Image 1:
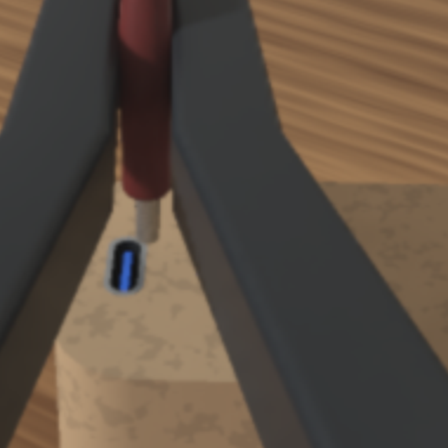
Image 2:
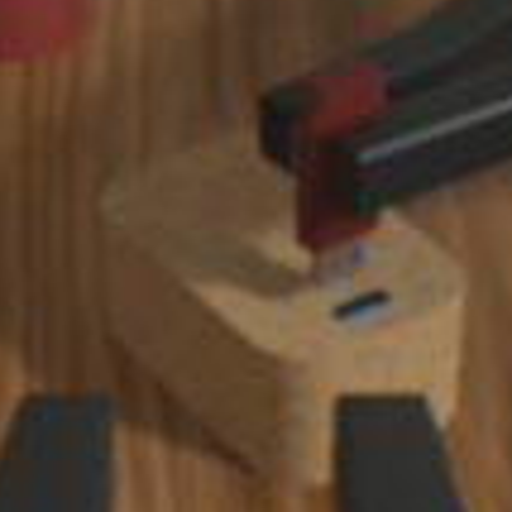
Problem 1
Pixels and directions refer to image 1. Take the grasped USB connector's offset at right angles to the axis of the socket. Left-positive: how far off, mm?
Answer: -2.4 mm
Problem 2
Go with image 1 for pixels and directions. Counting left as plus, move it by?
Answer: 2.4 mm
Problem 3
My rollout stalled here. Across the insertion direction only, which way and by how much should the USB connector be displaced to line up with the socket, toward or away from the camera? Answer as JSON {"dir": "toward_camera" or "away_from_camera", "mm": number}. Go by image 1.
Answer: {"dir": "toward_camera", "mm": 1.9}
